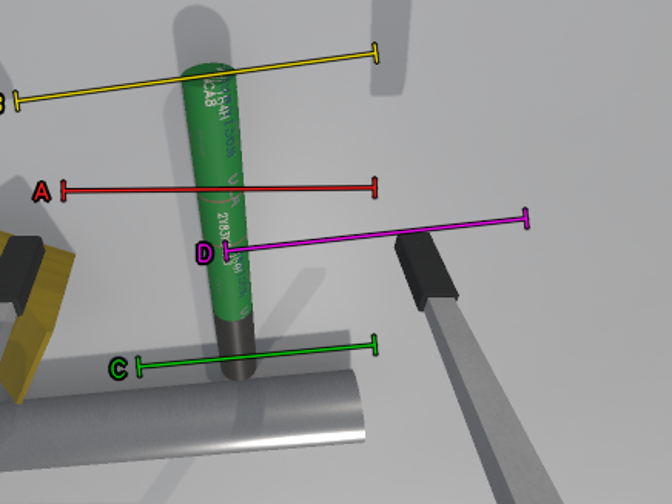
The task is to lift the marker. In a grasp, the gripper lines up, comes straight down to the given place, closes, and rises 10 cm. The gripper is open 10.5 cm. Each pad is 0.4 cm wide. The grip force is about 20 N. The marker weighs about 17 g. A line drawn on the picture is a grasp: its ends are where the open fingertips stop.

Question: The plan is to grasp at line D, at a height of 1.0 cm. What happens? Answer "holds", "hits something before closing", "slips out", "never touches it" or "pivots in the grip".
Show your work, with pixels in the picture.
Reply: Open fingertips: (225, 251) and (526, 218)
Way in: a finger hits the marker at (225, 267).
Answer: hits something before closing
